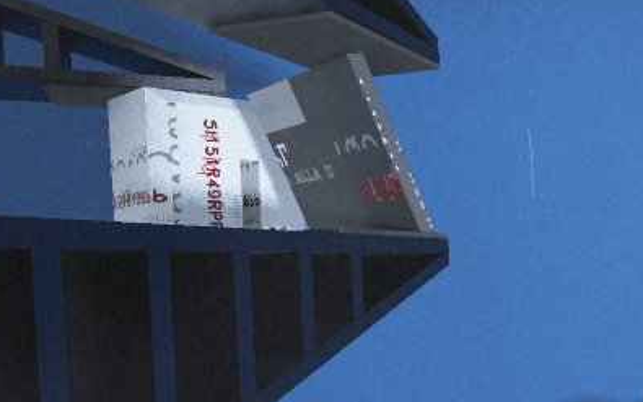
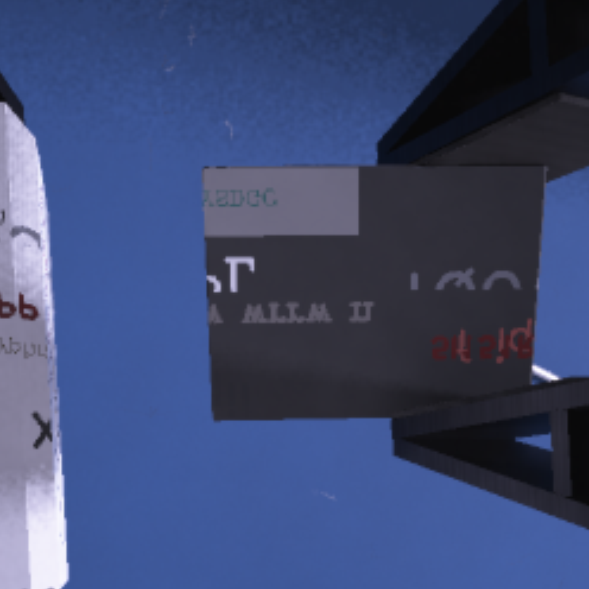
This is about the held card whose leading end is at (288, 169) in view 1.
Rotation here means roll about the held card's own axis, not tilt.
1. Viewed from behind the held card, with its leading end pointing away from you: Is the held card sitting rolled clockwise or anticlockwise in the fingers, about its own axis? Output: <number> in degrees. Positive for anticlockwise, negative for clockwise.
23
